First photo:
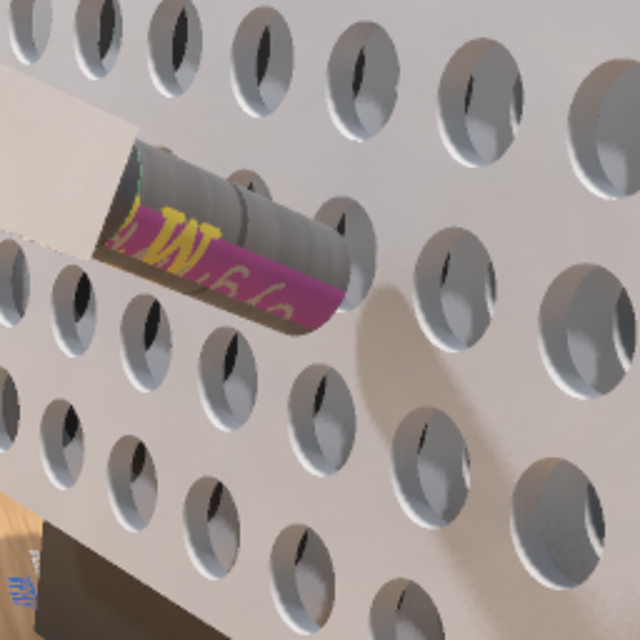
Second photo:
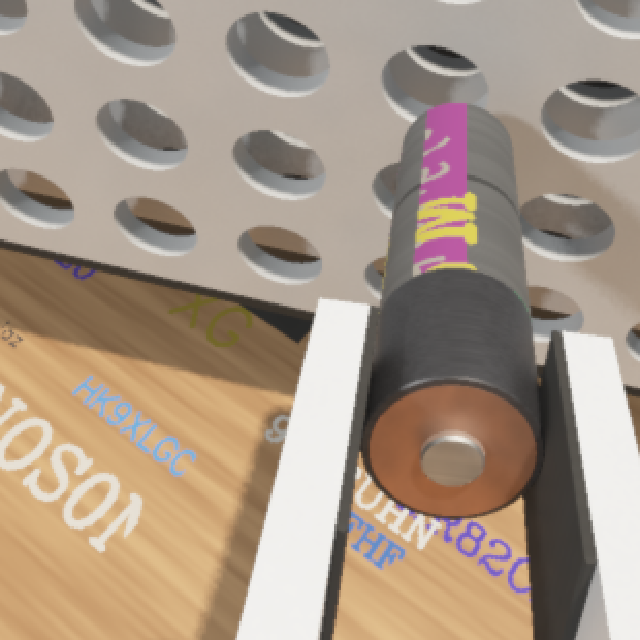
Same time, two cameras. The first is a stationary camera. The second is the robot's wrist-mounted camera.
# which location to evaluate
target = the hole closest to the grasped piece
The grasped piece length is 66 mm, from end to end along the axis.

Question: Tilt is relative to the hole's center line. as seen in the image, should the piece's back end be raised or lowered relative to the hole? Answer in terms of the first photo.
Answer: it should be lowered.
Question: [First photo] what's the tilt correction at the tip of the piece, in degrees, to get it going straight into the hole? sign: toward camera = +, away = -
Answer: +11°
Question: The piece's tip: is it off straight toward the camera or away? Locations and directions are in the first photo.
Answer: Away, by 11°.
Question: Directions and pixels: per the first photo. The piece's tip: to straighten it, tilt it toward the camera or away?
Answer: Toward, by 11°.
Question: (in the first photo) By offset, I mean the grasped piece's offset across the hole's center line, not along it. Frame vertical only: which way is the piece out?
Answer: Toward the bottom
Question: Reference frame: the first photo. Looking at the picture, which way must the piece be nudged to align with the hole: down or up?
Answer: Up
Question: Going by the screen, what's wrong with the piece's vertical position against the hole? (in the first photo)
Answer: It's low
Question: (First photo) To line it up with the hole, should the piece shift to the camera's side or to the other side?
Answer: the other side
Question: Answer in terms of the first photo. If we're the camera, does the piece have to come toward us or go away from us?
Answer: away from us
